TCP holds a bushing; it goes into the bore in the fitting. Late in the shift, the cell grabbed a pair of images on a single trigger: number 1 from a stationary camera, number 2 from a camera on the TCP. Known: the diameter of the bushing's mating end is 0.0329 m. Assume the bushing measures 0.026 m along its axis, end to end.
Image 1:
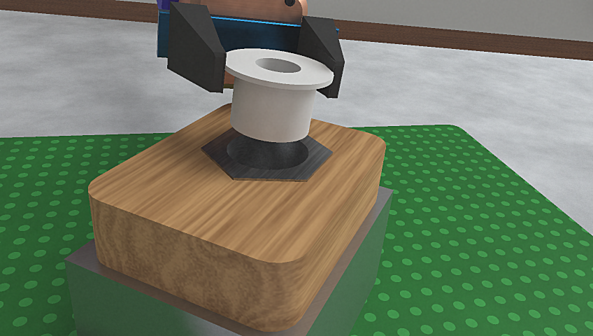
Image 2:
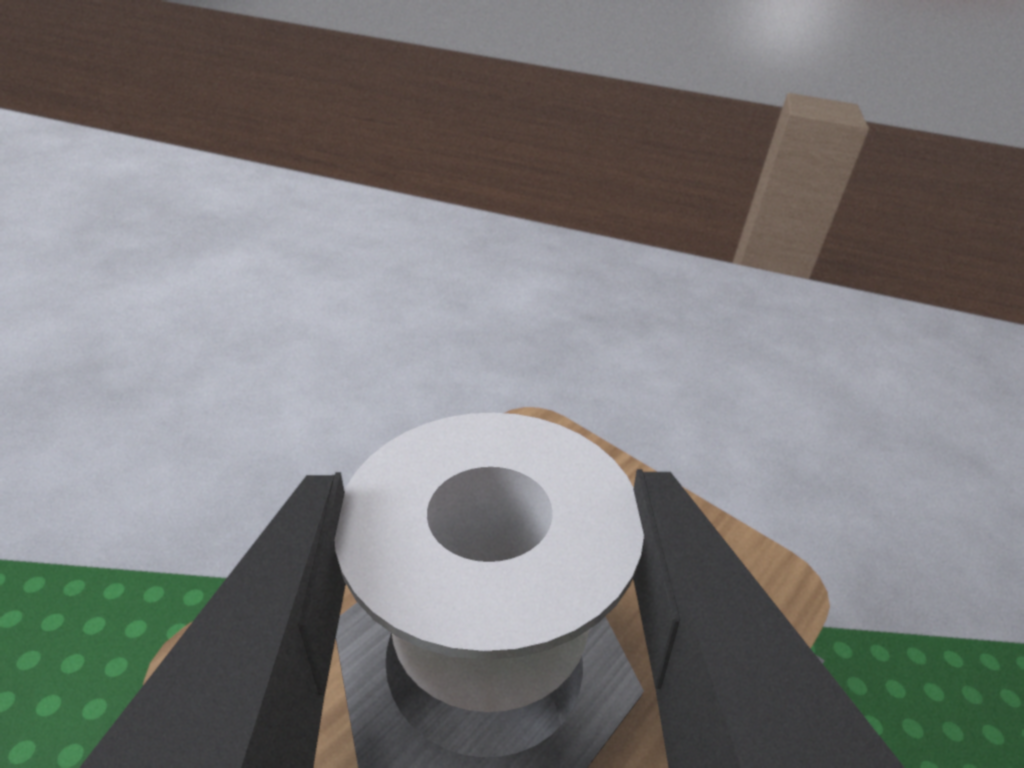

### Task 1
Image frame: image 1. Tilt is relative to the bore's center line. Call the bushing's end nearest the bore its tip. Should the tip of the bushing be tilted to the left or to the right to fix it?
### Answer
The tip should be tilted to the right.
